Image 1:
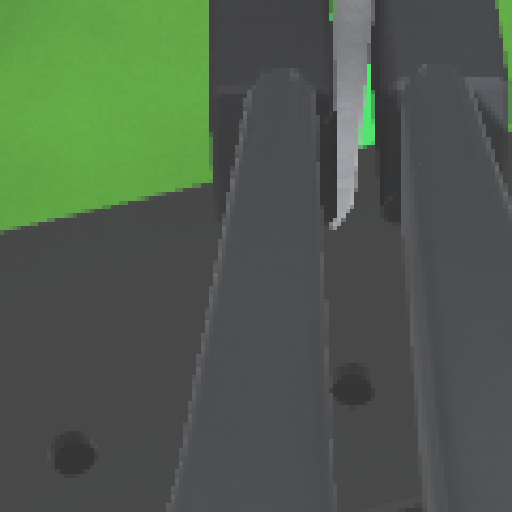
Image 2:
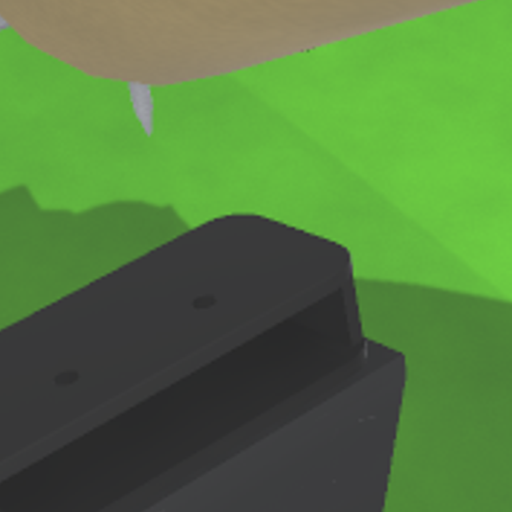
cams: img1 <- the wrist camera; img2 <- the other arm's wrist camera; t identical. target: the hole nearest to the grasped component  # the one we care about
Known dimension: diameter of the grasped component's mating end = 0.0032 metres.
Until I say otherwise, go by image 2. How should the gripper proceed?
Swing the grasped component's back end 6° nearer to the camera, pivoting on its leading end. Move the grasped component 2 mm to the right and 1 mm nearer to the camera. Then slide it straight in.
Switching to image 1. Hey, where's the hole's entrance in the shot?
[353, 384]
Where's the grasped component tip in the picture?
[333, 227]
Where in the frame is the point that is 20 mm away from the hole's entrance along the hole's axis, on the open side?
[355, 303]
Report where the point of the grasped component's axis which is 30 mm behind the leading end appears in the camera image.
[351, 30]
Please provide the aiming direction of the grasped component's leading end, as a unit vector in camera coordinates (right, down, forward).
[0.00, 0.62, 0.78]
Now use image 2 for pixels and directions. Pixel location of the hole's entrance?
[204, 302]
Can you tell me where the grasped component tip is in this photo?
[149, 135]
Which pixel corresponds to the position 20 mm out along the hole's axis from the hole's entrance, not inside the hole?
[180, 200]
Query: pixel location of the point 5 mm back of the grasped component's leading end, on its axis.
[143, 106]
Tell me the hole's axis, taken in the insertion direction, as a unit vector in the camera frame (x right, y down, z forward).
[0.25, 0.80, 0.55]
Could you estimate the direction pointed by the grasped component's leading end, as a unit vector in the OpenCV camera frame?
[0.23, 0.86, 0.46]
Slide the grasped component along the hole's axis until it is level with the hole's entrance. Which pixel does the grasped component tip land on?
[189, 301]
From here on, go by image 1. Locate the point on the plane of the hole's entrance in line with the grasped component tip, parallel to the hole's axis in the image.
[333, 366]
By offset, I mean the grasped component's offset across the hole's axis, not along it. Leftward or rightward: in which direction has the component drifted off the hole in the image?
Leftward
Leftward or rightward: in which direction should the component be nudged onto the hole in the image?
Rightward
